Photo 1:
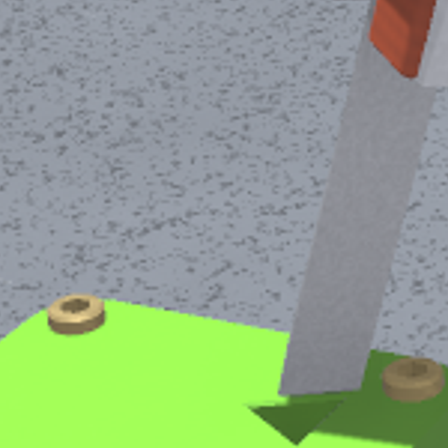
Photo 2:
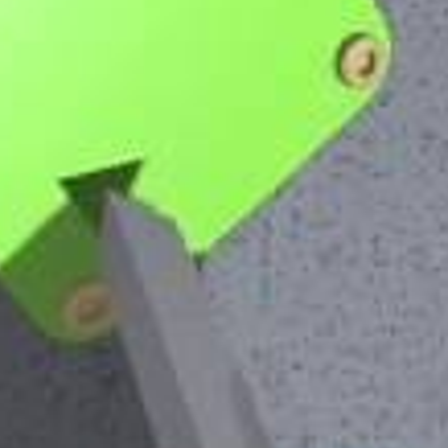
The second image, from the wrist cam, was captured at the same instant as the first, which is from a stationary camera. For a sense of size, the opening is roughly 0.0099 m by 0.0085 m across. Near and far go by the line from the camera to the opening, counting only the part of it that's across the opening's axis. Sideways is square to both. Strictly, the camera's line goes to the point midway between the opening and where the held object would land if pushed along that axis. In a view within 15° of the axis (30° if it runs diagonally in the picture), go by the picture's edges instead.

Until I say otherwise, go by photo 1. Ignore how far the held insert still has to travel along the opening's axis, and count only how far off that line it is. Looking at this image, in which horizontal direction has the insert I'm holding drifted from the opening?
To the right.
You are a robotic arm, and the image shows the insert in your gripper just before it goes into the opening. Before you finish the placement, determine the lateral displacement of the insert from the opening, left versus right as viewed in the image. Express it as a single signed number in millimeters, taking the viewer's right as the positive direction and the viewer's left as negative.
+1.4 mm
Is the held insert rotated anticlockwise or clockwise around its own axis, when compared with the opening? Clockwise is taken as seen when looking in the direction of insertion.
clockwise
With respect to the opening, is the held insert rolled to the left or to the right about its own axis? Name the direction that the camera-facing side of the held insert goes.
left
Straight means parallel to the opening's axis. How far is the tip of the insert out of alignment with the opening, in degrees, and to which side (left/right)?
17 degrees, left
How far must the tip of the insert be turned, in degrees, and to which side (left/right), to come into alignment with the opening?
17 degrees, right
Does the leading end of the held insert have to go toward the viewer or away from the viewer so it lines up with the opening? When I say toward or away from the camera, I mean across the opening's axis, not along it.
toward
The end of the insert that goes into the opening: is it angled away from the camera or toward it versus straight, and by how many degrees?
Away from the camera, 4°
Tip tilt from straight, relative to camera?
4° away from the camera.
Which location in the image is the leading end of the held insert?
(306, 382)
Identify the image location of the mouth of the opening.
(295, 414)
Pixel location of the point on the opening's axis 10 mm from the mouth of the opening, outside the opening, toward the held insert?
(286, 327)
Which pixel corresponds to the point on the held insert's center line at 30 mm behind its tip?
(370, 124)
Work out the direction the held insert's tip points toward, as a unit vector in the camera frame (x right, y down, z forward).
[-0.23, 0.86, 0.45]
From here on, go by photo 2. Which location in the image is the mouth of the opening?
(104, 195)
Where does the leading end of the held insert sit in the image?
(125, 219)
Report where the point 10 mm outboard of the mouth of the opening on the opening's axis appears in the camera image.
(144, 231)
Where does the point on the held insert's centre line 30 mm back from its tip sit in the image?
(202, 427)
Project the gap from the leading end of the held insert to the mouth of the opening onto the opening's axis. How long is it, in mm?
2.2 mm
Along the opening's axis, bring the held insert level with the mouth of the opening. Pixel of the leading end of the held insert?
(116, 212)
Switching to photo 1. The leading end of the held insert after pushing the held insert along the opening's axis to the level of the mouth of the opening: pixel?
(308, 401)
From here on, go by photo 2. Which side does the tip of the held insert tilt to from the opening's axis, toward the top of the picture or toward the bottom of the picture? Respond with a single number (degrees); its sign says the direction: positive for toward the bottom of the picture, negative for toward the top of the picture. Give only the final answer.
-17
